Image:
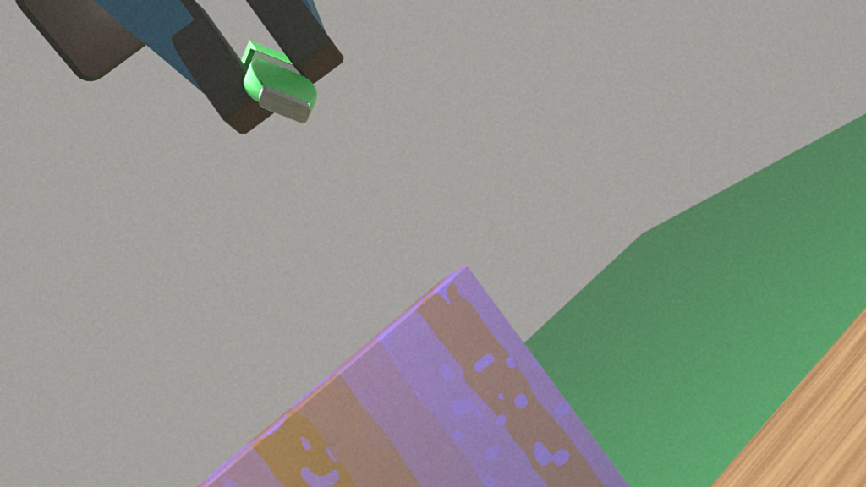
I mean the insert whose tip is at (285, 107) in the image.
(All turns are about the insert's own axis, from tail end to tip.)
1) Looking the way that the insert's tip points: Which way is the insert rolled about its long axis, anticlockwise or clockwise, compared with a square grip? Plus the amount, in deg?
Clockwise, 32°
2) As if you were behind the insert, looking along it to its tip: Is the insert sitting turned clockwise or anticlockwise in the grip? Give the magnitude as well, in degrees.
Clockwise, 32°
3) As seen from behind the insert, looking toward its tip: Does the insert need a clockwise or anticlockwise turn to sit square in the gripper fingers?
Anticlockwise
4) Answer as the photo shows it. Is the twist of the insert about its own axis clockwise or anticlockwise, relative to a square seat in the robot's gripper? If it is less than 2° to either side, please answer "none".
Anticlockwise
